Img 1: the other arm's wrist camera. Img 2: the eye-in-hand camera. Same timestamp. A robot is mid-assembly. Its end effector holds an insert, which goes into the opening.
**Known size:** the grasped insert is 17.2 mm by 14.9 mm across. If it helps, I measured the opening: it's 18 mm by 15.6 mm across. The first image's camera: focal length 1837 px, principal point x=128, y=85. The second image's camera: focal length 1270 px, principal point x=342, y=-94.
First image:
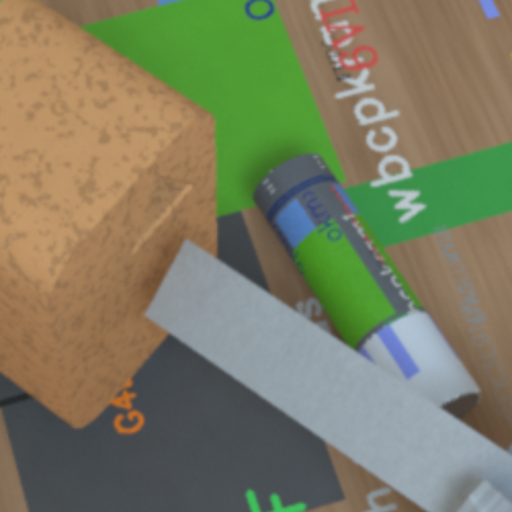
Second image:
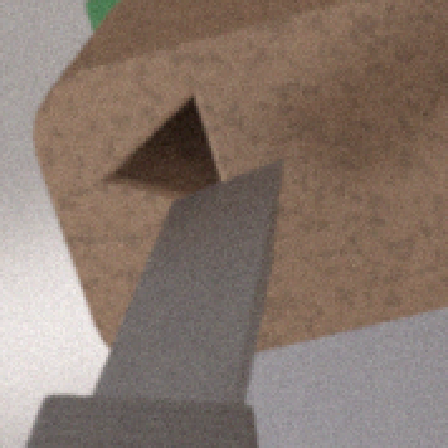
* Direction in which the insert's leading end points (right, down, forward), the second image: [0.04, -0.18, 0.98]
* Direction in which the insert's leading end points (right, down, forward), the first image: [-0.79, -0.50, 0.36]
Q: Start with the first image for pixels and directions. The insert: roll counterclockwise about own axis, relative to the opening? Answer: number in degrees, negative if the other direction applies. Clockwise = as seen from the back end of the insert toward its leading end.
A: -22
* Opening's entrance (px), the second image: x=177, y=160
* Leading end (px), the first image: x=175, y=274
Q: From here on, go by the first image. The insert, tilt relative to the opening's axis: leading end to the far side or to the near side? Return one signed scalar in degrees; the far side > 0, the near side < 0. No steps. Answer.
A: 0
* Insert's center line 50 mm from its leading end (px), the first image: x=395, y=423
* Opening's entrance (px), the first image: x=162, y=206
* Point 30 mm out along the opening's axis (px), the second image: x=138, y=256
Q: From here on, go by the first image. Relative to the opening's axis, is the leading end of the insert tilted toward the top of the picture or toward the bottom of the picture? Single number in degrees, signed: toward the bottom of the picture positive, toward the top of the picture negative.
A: 1
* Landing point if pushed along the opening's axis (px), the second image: x=248, y=187
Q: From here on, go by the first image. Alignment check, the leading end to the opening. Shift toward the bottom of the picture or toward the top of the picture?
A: Up
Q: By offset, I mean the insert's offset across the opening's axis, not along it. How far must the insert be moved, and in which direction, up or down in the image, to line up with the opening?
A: 9 mm up
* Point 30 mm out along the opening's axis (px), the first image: x=290, y=293
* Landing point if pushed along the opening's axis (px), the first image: x=142, y=251
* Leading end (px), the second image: x=242, y=210
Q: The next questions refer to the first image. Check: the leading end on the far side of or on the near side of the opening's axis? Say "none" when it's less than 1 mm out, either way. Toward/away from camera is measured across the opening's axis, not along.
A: Far side
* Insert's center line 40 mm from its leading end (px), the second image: x=199, y=363
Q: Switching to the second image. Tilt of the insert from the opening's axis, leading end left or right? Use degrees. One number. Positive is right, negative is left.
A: 1
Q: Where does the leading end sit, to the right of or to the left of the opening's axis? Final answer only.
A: Right
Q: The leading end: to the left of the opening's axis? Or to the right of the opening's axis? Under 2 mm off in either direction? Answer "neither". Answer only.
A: Right
